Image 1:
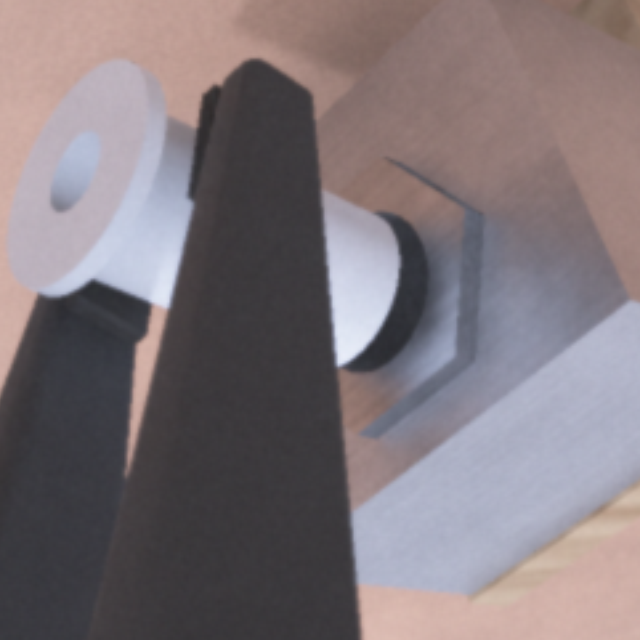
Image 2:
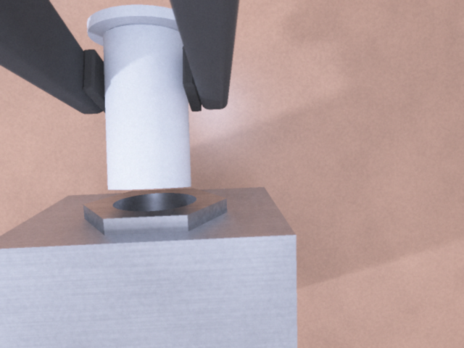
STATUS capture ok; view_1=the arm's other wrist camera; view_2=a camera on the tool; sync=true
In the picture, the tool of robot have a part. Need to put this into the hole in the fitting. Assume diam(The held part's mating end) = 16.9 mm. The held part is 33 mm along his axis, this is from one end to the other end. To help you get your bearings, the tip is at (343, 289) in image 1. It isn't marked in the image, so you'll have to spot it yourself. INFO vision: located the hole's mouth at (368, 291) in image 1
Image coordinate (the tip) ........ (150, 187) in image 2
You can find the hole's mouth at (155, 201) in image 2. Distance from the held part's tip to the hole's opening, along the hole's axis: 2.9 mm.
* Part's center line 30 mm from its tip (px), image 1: (104, 184)
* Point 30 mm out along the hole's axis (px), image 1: (139, 228)
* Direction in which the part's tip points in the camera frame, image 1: [0.74, 0.40, 0.54]
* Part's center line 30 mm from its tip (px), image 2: (145, 43)
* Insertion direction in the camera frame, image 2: [0.04, 0.99, 0.16]
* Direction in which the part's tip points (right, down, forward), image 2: [0.03, 1.00, 0.00]
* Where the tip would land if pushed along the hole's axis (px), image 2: (151, 201)
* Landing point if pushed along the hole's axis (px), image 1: (363, 295)
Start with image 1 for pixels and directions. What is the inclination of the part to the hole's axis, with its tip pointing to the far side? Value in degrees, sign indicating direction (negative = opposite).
-6
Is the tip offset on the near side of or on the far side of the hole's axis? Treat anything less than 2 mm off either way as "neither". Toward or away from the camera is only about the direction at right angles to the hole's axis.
neither
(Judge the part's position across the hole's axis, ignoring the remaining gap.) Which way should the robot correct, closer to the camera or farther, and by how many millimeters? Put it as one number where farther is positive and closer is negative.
-1 mm
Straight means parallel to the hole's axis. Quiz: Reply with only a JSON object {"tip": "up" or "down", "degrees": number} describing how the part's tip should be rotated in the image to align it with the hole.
{"tip": "up", "degrees": 7}
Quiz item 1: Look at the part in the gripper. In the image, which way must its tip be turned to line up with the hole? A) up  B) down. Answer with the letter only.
A
